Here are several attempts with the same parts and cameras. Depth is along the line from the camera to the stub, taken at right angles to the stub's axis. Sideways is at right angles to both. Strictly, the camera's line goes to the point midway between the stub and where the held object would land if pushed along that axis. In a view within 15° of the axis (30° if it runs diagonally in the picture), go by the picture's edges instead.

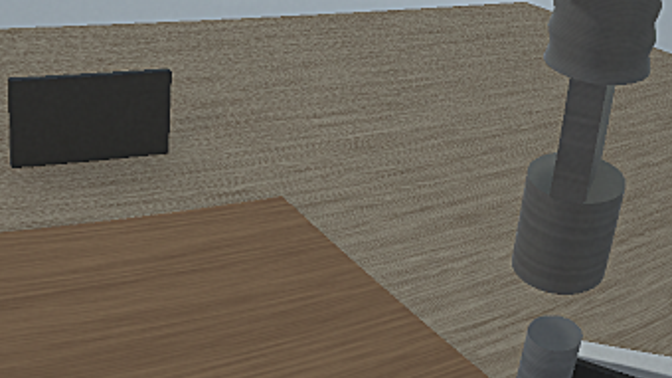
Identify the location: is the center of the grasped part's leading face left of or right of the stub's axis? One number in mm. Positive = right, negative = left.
-2.1
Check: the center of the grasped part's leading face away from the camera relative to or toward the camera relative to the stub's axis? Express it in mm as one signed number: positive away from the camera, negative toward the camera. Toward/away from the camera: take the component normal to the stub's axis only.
+3.7
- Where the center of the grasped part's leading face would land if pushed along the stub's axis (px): (546, 316)

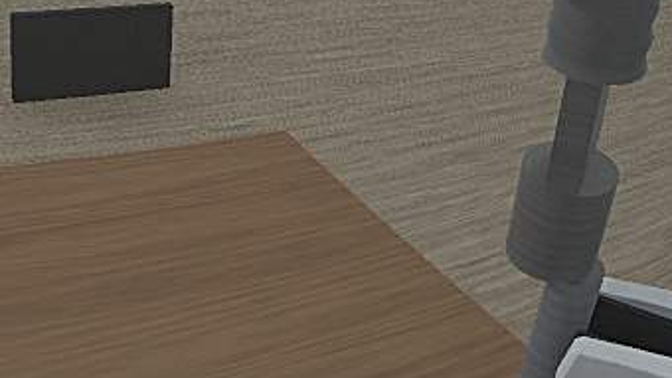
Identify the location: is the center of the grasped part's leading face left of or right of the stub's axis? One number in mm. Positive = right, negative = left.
-5.0
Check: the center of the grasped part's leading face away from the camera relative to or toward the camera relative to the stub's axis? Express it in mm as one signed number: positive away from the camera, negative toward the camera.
+1.8
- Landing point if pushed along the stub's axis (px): (550, 253)

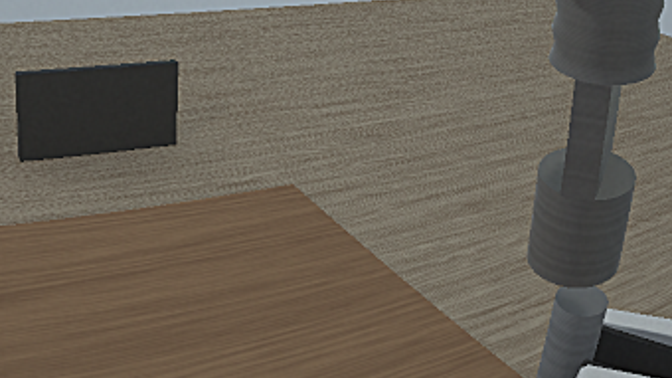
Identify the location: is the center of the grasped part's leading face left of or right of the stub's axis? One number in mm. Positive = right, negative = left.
-3.0
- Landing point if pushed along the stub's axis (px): (564, 299)

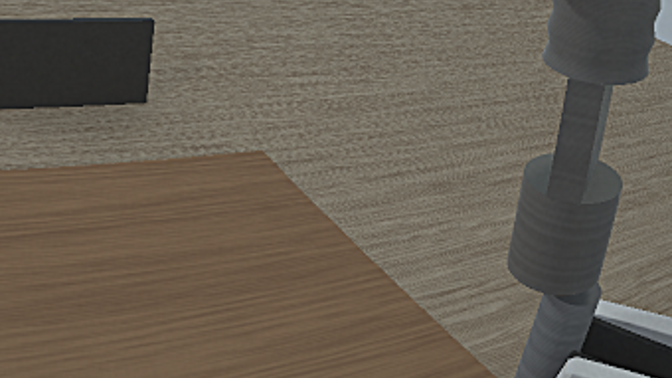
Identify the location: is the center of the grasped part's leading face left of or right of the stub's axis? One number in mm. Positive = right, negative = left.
-4.3
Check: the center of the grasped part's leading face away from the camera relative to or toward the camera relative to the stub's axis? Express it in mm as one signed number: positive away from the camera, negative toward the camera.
+0.2
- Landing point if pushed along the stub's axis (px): (549, 279)

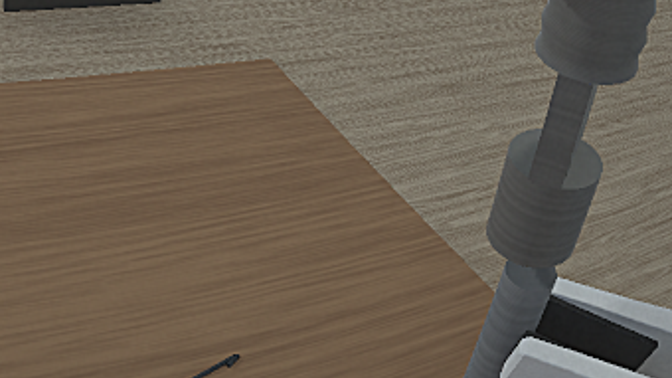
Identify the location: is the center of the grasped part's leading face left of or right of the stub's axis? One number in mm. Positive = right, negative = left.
-2.2
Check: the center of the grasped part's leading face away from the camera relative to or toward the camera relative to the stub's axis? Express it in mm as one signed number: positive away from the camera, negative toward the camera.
+2.2
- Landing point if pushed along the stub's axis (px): (522, 259)

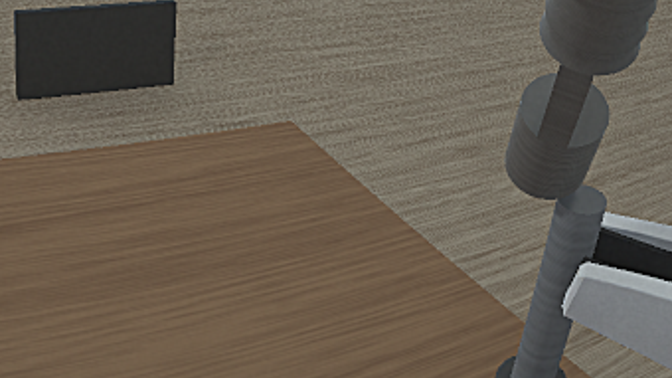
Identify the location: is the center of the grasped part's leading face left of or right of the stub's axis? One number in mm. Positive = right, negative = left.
-8.0
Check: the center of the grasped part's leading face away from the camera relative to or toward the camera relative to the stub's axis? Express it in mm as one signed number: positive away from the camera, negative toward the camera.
+3.1
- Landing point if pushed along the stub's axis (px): (542, 180)

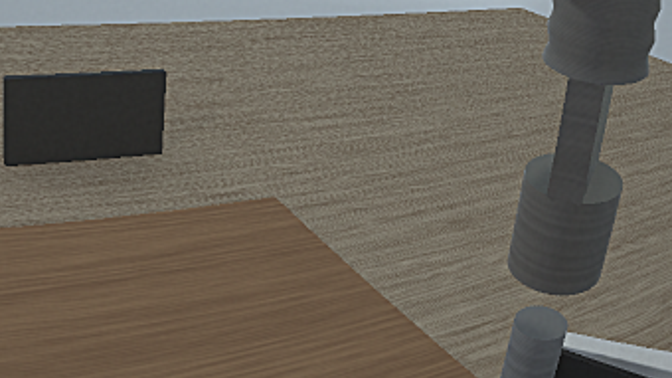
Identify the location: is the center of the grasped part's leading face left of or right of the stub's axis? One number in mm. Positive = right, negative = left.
-0.1
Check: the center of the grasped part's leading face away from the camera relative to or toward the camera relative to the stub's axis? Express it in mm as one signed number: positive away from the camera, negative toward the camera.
-0.1
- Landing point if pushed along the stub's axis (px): (540, 322)
